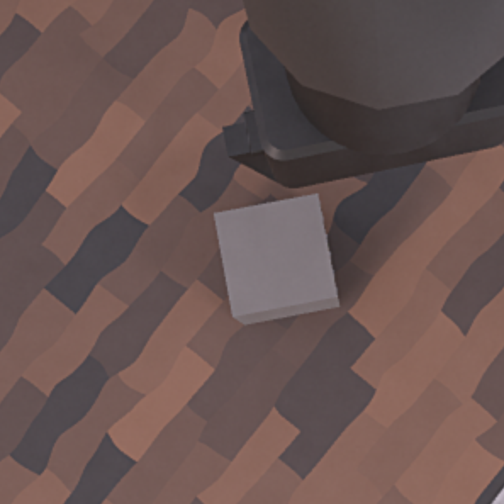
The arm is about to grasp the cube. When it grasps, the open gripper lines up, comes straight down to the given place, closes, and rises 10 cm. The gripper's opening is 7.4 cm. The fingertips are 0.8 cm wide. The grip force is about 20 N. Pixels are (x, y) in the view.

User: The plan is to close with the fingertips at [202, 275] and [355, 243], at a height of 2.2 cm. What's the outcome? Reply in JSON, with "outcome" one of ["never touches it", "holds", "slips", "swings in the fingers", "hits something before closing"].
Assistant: {"outcome": "holds"}
